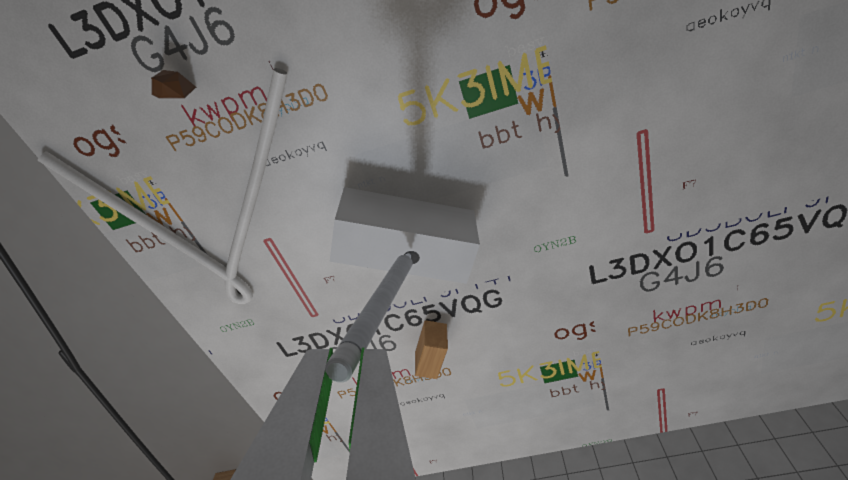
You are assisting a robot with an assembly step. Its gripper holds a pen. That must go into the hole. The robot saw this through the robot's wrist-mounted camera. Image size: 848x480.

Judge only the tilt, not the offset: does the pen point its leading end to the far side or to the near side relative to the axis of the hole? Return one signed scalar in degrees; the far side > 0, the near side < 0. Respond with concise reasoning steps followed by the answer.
Leading end at [409, 253]
50 mm back along its center line: [387, 290]
If it were straight, that would be at [407, 322]
The difference has a component of 26.3 px to the near side
At about 1.76 px/mm, that's 26.3 / 1.76 = 14.9 mm
Its tail end leans asin(14.9 / 50) = 17° that way, so its leading end points to the far side
Answer: 17
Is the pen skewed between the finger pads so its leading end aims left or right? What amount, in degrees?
9 deg right
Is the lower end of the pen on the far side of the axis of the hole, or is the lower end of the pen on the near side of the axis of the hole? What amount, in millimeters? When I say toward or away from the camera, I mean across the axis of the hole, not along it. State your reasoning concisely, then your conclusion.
Leading end at [409, 253], hole at [411, 257]
Gap along the axis ≈ 2.9 mm
Pushed straight in, it lands at [410, 250]
Its miss has a component of 7.4 px to the near side
Scale that way ≈ 1.54 px/mm
Offset = 7.4 / 1.54 = 4.8 mm
Answer: 4.8 mm to the near side
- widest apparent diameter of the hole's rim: 17 px
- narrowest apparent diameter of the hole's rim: 13 px
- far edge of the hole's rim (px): [411, 264]
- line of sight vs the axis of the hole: 37 deg
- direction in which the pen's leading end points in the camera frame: [0.16, -0.28, 0.95]
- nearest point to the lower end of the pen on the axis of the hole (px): [411, 261]
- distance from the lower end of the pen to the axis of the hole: 4.9 mm
